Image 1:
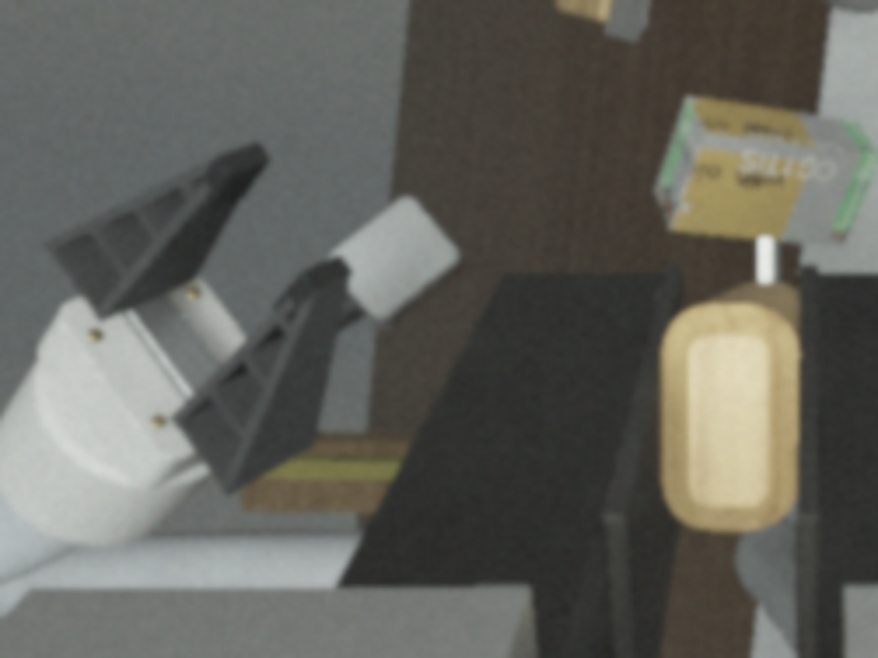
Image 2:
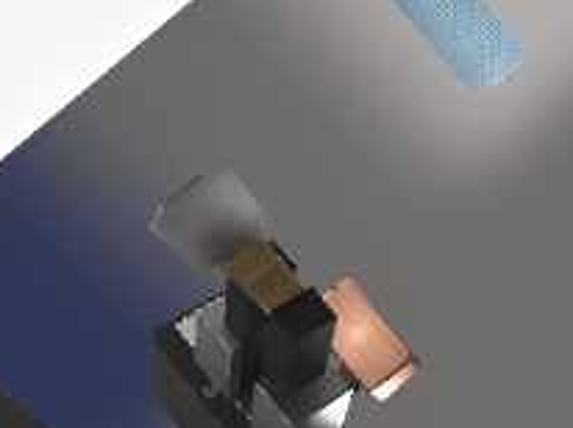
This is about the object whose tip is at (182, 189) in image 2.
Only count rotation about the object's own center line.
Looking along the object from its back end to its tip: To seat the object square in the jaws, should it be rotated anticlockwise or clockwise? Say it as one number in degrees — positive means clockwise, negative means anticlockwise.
0

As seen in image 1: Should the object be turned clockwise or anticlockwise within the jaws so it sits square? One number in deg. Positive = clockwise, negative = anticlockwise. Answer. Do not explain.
0

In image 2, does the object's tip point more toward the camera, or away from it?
toward
